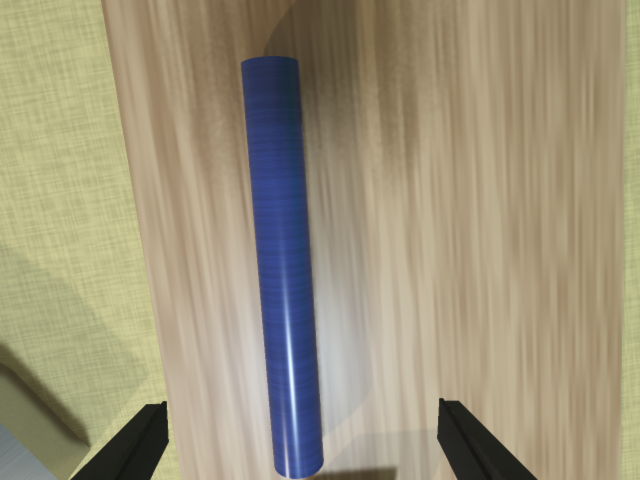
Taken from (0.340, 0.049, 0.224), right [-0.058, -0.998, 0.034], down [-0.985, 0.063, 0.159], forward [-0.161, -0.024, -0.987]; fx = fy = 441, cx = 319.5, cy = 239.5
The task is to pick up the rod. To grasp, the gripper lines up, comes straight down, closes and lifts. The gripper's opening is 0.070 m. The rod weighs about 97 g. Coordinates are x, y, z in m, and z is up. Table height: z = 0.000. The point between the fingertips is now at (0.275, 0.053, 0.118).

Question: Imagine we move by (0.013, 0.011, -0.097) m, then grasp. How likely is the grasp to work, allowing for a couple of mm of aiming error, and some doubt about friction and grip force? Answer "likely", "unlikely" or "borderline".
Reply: borderline

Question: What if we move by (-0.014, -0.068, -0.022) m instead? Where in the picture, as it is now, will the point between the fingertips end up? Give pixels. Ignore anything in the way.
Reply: (521, 407)

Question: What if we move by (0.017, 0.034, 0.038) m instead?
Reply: (96, 465)
